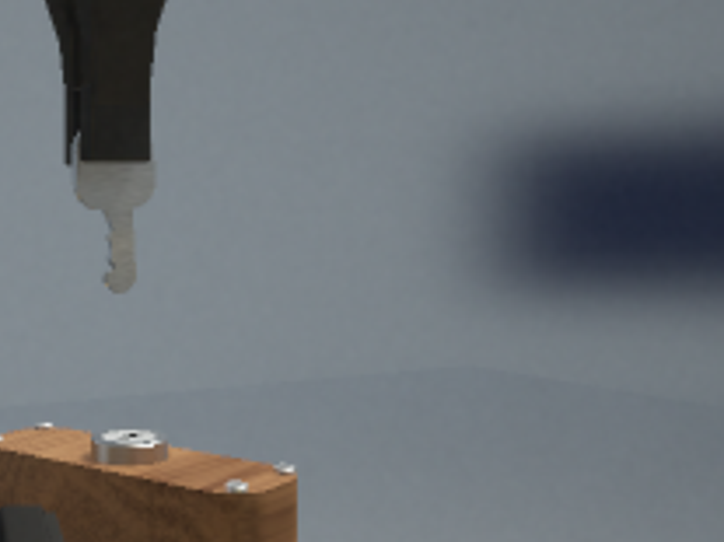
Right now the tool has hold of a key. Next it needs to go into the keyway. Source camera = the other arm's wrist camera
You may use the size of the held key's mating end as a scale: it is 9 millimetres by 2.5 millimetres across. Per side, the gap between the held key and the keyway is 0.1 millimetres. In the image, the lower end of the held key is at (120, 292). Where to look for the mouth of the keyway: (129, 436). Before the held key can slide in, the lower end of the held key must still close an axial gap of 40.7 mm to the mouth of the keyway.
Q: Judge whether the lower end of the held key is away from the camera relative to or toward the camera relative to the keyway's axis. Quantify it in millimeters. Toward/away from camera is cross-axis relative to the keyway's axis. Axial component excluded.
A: Can't tell exactly from this view: probably between 15.0 mm toward and 4.0 mm away. I'd look again from closer, or from another side.
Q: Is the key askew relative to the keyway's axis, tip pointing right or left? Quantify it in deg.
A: right, 2 degrees
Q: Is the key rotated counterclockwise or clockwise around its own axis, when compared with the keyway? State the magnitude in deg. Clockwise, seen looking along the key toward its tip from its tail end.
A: Unclear from this view: probably between 40 degrees clockwise and 10 degrees counterclockwise. A closer look or another angle would help.
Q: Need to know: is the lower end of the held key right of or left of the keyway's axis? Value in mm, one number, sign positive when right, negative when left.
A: -1.8
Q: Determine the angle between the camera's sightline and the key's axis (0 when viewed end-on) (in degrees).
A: 85 degrees
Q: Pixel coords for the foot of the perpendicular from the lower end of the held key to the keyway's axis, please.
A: (126, 292)
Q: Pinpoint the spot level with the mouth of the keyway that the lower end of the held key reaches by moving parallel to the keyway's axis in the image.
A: (122, 438)
